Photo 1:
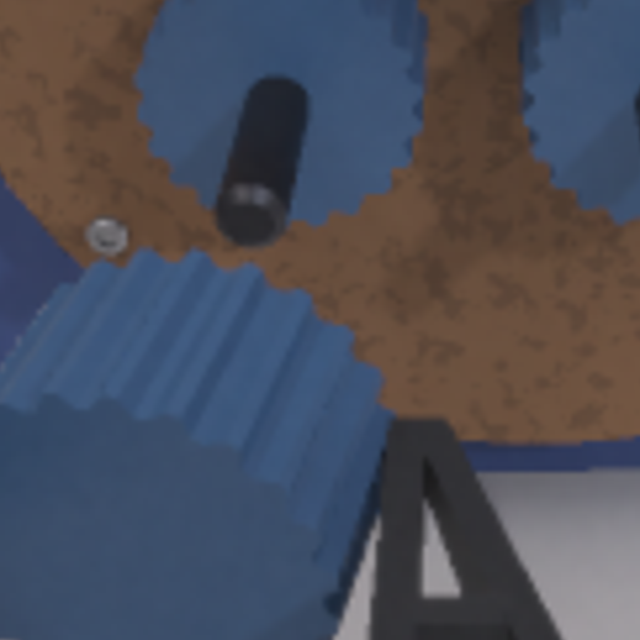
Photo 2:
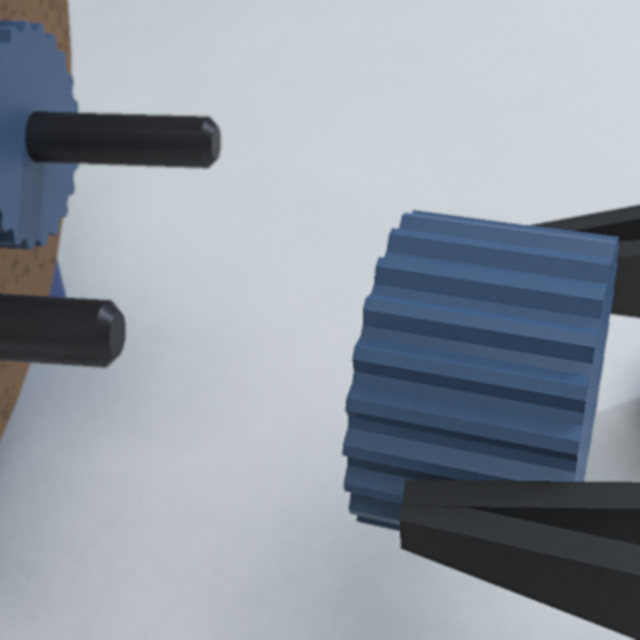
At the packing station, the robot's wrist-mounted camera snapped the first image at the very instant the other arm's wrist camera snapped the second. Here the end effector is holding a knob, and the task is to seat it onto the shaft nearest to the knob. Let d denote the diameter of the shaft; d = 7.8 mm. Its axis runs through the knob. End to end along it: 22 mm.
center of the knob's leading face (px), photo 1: (207, 412)
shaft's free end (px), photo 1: (248, 223)
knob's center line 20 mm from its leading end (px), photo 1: (133, 554)
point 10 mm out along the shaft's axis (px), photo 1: (236, 273)
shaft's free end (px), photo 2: (118, 334)
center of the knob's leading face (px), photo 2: (390, 365)
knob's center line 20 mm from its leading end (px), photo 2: (574, 398)
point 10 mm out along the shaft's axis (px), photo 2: (202, 339)
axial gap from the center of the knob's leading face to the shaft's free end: 31.3 mm
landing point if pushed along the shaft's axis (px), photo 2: (120, 347)
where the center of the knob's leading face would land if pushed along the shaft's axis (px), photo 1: (248, 238)
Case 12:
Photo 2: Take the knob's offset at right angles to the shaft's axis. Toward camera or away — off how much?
1.0 mm away from the camera.
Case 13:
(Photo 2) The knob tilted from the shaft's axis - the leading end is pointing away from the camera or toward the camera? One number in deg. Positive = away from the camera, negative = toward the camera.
7
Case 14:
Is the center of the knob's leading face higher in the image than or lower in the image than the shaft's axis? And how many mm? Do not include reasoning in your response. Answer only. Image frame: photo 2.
lower, 1.5 mm
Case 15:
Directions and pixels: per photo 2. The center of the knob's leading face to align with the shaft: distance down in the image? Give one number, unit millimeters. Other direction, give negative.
-1.5
